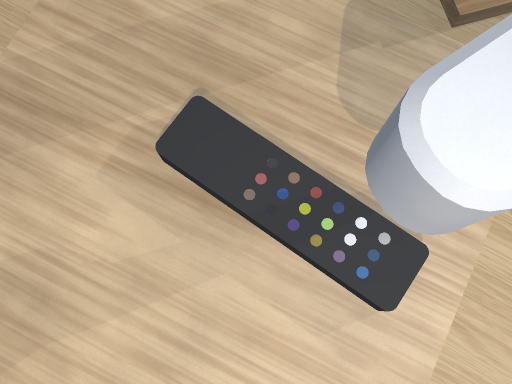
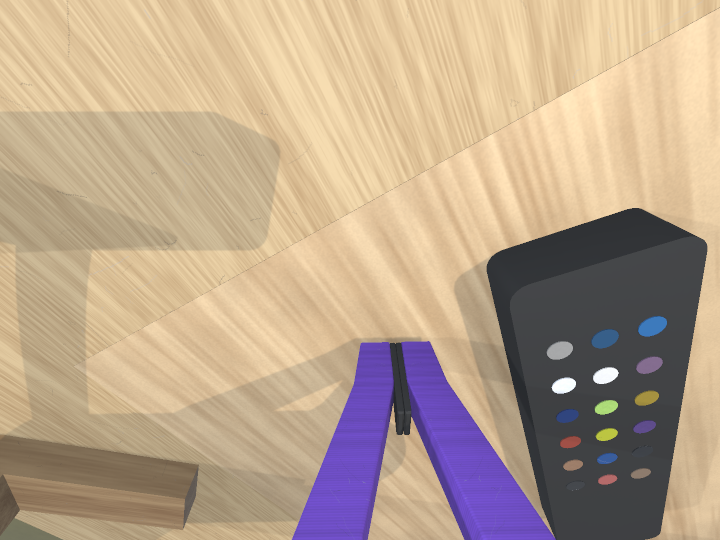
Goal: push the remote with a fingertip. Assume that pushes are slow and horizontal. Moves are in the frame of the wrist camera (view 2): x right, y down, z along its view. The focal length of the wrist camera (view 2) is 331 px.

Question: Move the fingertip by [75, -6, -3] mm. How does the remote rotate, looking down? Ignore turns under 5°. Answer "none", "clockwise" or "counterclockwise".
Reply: clockwise
